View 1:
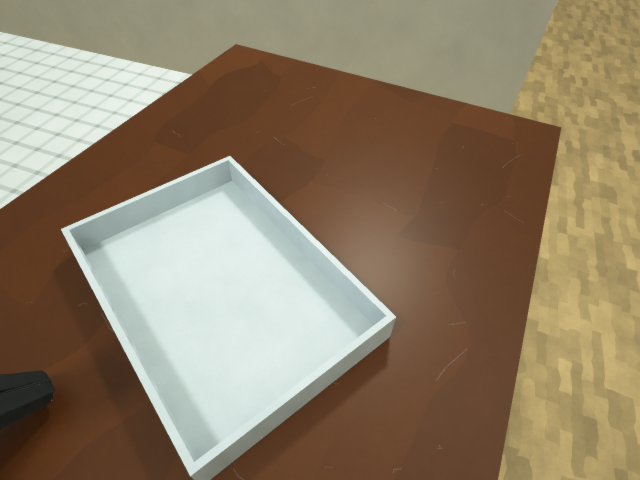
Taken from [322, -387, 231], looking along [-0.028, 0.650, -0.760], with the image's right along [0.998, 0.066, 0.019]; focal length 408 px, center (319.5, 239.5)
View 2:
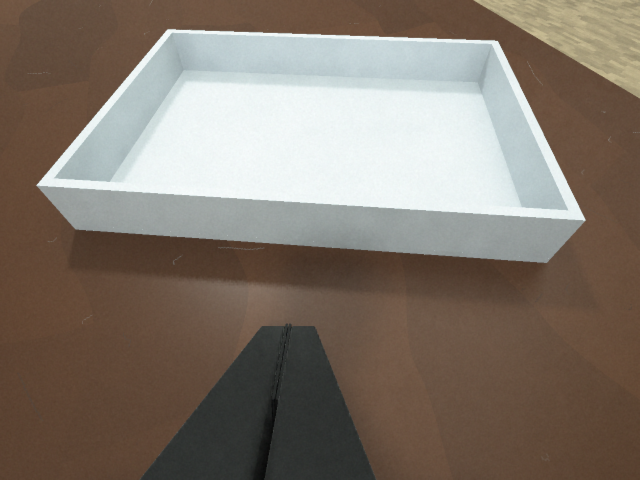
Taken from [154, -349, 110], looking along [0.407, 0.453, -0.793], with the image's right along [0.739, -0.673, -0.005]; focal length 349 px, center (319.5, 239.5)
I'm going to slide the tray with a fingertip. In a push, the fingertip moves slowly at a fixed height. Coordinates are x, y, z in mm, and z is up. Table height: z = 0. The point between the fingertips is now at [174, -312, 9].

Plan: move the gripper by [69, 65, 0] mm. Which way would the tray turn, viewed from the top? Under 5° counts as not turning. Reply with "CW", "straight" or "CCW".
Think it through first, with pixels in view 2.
The push goes from [288, 336] to [315, 142].
In view 2, it goes mostly up.
The center of mass is at [317, 131].
The push's line passes through the center of mass.
Pushing up, through the center of mass, slides it with almost no turn.
Answer: straight

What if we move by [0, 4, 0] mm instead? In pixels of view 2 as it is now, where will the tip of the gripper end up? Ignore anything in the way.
[280, 326]

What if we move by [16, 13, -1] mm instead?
[301, 278]
